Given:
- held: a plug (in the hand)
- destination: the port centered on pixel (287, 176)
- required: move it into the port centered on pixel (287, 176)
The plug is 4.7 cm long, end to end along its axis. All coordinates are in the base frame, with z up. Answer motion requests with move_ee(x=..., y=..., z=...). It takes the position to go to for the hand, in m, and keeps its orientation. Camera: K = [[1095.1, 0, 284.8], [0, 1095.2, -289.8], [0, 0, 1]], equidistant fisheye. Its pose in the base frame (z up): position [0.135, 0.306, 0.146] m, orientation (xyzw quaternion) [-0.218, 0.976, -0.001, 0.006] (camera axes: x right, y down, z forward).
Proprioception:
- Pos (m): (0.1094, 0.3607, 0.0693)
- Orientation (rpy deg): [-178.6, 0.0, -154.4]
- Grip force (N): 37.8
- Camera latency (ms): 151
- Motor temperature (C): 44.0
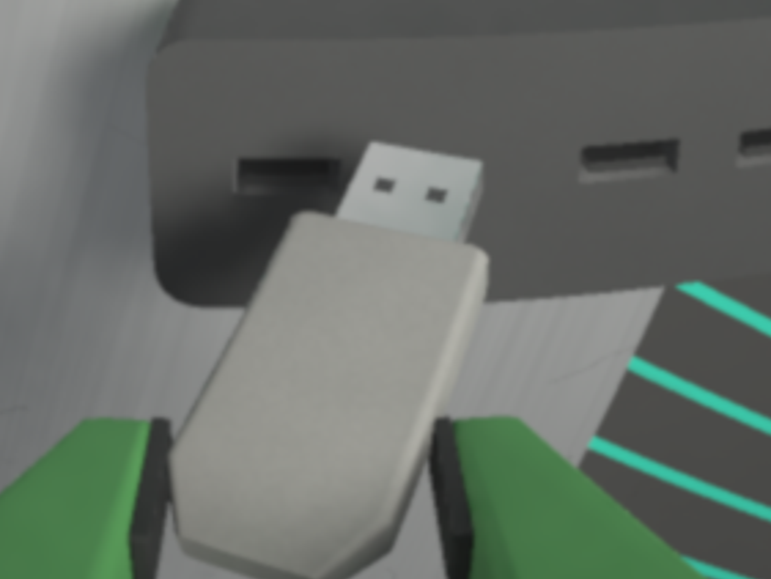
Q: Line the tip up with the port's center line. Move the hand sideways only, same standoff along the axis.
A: move_ee(x=0.1197, y=0.3726, z=0.0693)
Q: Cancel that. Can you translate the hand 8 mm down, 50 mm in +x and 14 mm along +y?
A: move_ee(x=0.1594, y=0.3747, z=0.0613)
